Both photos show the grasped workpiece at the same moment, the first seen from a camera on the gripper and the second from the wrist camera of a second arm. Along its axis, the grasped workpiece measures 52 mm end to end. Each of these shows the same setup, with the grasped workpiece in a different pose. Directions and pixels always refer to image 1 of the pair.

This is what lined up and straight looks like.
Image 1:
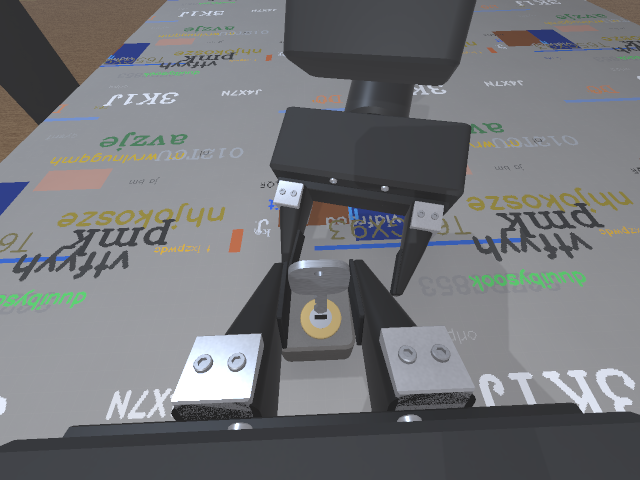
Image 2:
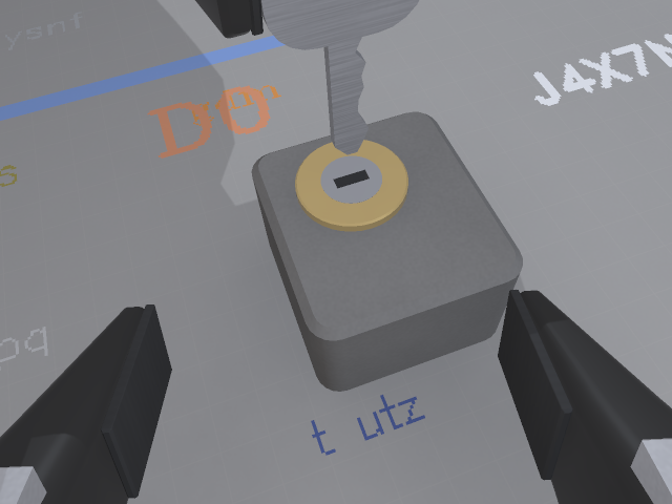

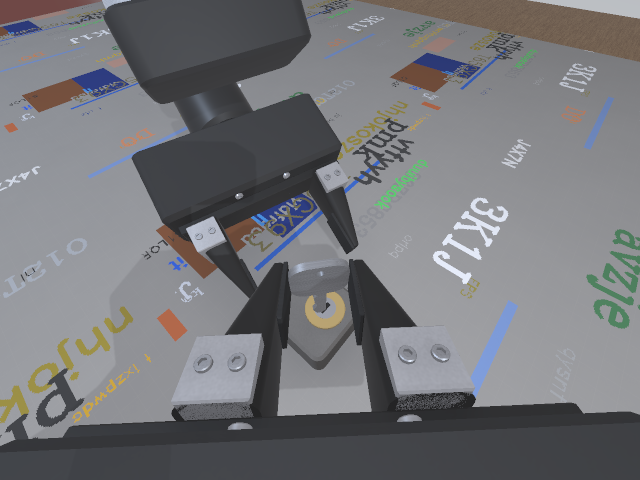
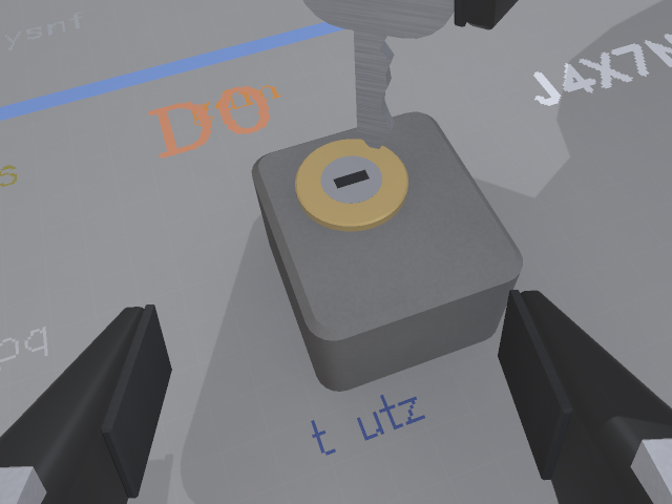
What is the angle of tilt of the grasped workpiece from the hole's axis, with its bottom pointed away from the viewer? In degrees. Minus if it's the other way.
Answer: 1
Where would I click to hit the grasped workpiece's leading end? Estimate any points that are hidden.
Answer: (319, 310)
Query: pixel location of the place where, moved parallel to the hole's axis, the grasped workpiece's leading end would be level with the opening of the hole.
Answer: (319, 315)
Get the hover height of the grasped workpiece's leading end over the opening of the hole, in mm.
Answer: 7.8 mm

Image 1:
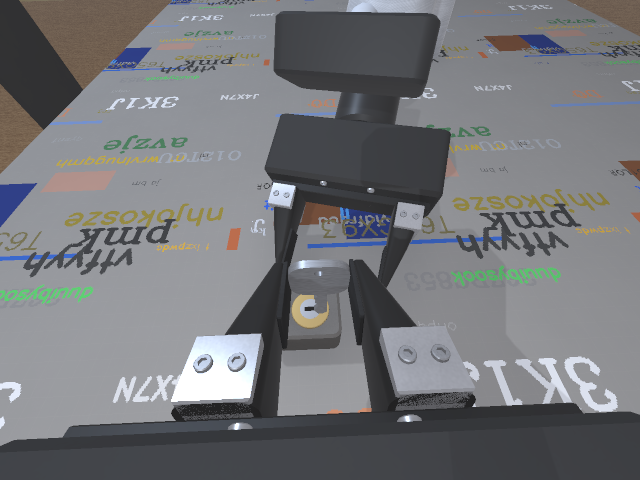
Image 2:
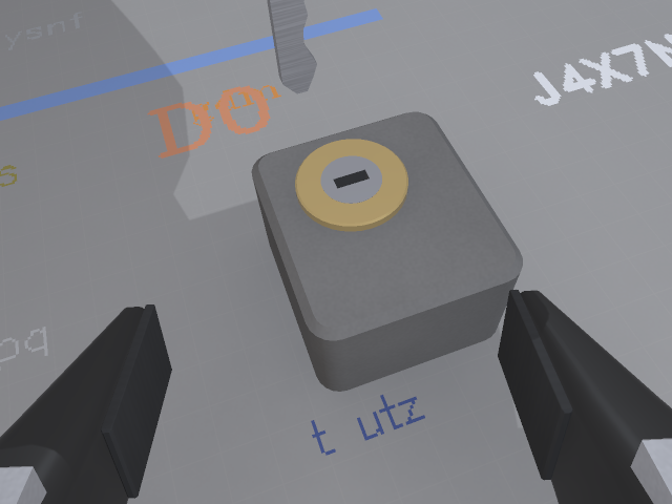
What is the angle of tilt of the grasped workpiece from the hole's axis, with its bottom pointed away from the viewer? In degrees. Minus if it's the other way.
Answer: 0
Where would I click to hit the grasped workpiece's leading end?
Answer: (320, 311)
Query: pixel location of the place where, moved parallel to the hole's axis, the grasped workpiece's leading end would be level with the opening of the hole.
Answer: (320, 322)
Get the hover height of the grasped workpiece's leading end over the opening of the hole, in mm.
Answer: 19.0 mm

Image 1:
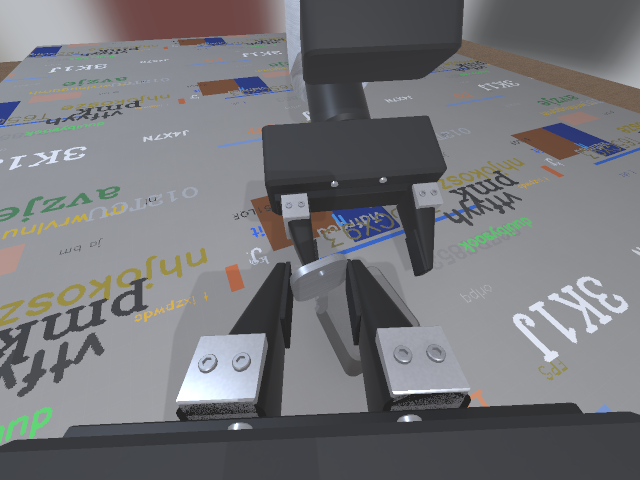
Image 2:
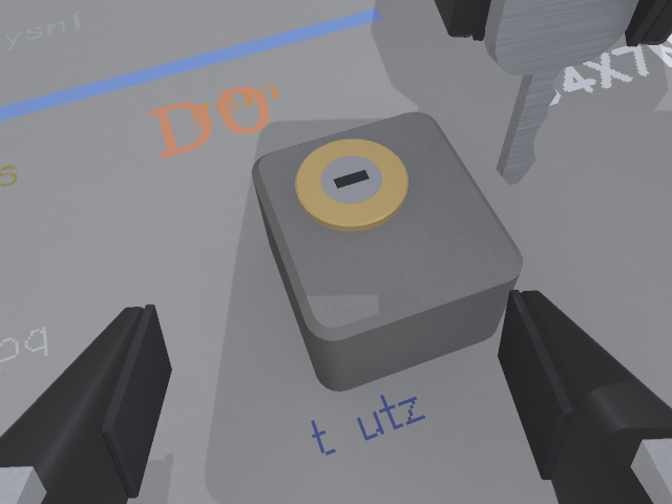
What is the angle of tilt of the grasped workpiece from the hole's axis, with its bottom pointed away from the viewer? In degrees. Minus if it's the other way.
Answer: 8
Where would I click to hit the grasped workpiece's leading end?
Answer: (321, 311)
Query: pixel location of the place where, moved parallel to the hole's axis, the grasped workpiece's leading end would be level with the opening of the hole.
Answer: (321, 312)
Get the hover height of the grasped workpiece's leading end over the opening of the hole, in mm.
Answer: 1.1 mm
